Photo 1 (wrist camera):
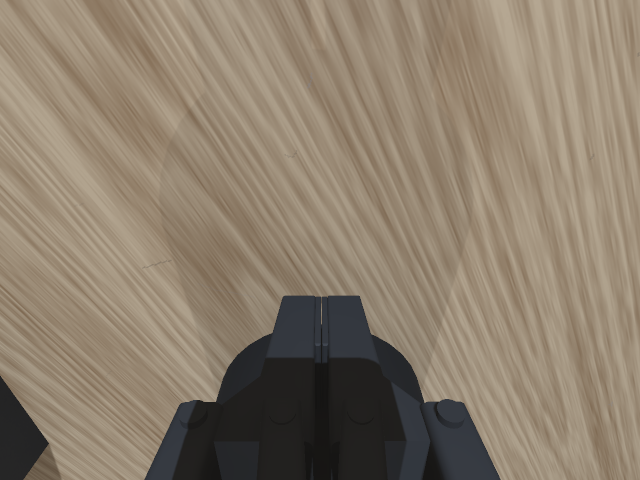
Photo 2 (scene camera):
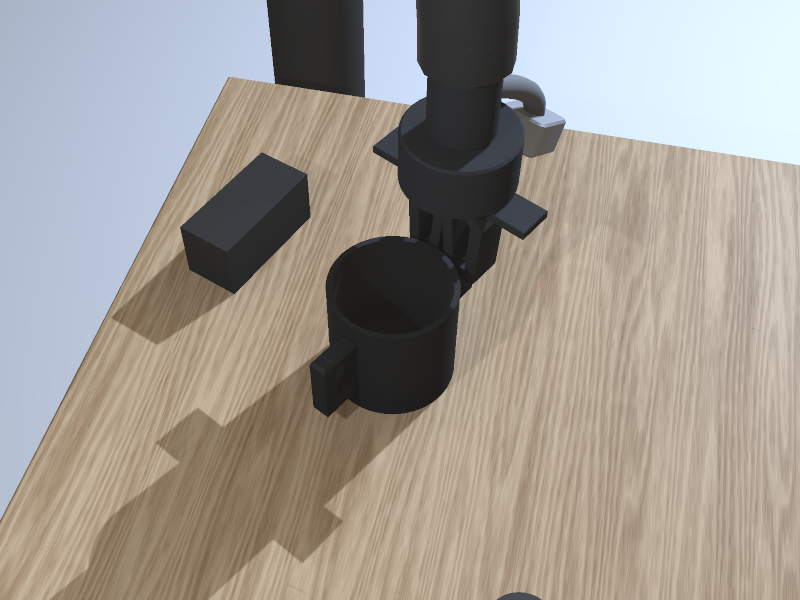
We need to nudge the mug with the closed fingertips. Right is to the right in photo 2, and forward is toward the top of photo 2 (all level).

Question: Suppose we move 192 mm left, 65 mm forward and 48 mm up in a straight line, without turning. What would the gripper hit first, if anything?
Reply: The mug
